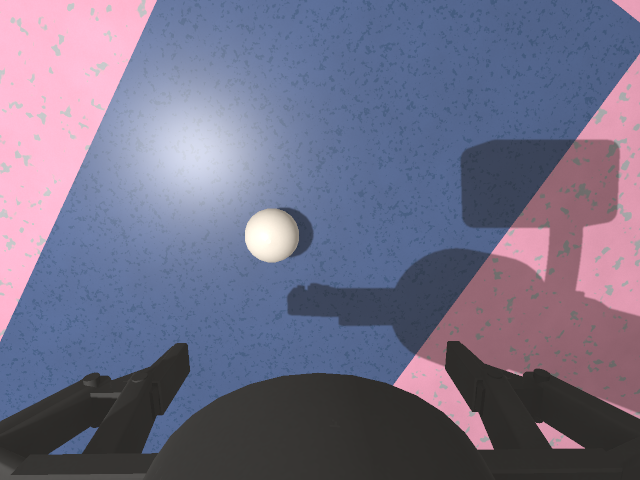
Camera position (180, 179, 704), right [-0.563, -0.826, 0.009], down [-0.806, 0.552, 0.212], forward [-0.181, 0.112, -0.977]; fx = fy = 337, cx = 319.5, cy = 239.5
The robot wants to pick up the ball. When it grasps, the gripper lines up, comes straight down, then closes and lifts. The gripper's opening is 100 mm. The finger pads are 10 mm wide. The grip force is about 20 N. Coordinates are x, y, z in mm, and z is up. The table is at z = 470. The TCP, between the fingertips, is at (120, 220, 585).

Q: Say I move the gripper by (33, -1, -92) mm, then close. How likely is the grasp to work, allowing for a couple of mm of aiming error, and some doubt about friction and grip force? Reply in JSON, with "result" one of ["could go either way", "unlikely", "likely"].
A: {"result": "could go either way"}

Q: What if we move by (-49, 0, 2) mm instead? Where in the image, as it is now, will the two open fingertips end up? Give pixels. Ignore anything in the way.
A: (263, 447) and (505, 445)

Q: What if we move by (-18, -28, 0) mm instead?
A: (274, 354) and (529, 352)

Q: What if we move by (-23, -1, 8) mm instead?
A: (220, 413) and (485, 410)

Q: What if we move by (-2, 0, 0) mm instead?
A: (192, 361) and (448, 358)

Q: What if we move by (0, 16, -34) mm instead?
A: (189, 335) and (391, 333)

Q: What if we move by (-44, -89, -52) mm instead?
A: (407, 280) and (594, 278)
